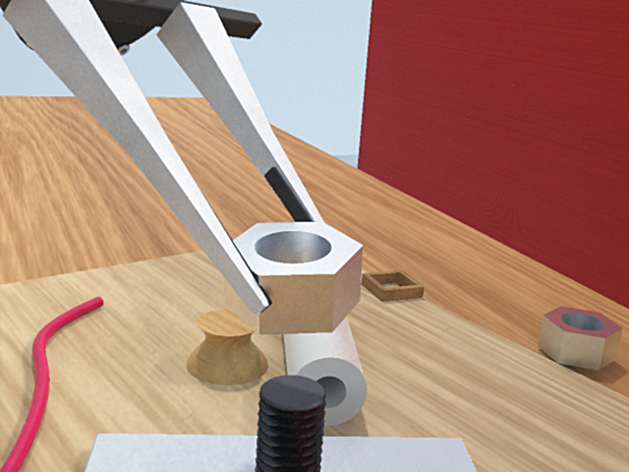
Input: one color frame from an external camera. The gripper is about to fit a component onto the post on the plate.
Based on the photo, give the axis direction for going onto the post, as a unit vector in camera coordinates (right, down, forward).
[-0.07, 0.95, 0.31]
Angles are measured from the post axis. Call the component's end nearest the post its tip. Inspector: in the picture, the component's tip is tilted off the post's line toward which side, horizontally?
Right
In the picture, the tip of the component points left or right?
right
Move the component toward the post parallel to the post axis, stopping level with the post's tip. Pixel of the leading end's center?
[286, 396]
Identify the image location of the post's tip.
[293, 390]
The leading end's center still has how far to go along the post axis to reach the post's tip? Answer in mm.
28.8 mm
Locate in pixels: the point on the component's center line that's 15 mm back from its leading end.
[293, 253]
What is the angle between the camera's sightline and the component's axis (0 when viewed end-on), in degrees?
61°
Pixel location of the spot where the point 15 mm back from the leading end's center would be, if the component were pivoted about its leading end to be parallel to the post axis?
[296, 251]
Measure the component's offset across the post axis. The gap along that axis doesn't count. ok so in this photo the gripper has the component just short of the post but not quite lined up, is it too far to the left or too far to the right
too far to the left
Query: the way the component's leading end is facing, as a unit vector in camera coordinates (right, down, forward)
[-0.01, 0.91, 0.41]
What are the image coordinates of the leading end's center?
[292, 303]
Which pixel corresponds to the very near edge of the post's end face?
[292, 406]
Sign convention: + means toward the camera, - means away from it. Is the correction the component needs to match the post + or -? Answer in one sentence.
The correction is -.
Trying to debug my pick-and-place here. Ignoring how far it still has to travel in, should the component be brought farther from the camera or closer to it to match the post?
Farther
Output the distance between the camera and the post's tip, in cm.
22.1 cm
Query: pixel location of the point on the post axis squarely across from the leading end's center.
[299, 298]
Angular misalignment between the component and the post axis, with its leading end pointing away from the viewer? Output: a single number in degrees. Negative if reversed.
6
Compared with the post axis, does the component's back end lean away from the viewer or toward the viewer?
toward
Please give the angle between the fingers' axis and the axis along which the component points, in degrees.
51°
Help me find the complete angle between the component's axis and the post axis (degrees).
7°
